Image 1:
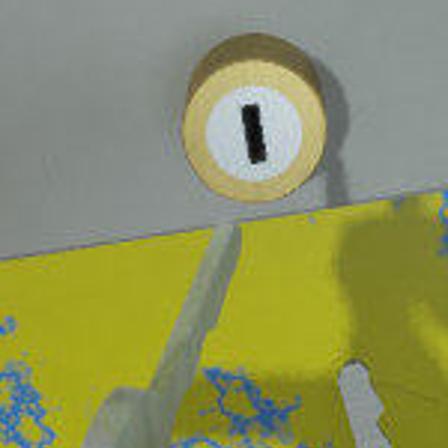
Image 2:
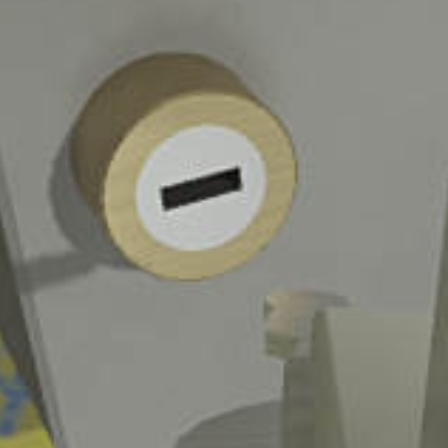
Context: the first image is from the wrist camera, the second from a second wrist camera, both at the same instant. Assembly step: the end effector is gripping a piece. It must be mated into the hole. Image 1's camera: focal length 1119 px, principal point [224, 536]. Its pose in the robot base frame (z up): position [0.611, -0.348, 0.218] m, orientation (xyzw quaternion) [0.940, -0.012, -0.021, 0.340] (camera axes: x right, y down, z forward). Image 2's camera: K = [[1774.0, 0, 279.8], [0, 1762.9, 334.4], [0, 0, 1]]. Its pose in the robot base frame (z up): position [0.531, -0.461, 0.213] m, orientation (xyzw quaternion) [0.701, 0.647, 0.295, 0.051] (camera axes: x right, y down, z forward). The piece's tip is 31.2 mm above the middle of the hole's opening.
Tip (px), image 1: [233, 234]
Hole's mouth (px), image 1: [254, 134]
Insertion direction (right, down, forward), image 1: [0.03, -0.64, 0.77]
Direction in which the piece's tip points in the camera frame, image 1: [0.26, -0.78, 0.57]
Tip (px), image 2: [293, 300]
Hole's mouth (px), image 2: [201, 188]
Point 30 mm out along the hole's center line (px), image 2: [303, 315]
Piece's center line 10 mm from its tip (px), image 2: [307, 329]
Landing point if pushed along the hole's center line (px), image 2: [187, 170]
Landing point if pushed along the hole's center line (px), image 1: [238, 145]

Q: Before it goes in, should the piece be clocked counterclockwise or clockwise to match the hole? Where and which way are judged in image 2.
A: counterclockwise

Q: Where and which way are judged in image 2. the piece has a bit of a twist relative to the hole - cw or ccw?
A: cw

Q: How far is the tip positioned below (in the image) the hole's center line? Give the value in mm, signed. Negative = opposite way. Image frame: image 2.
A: -2.3

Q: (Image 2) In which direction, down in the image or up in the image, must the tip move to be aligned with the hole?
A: Down

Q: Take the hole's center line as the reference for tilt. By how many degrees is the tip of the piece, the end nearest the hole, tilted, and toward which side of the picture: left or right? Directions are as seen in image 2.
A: 13° to the right

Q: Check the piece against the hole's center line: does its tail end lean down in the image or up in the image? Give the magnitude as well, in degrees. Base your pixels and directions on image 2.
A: Up, 14°

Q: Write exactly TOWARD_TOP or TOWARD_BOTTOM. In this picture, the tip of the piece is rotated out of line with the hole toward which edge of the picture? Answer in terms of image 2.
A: TOWARD_BOTTOM

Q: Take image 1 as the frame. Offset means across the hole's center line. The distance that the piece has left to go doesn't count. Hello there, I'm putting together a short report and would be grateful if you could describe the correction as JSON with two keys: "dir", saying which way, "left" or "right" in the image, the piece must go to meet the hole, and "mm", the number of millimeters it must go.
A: {"dir": "right", "mm": 2.2}

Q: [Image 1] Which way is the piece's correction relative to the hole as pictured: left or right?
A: Right
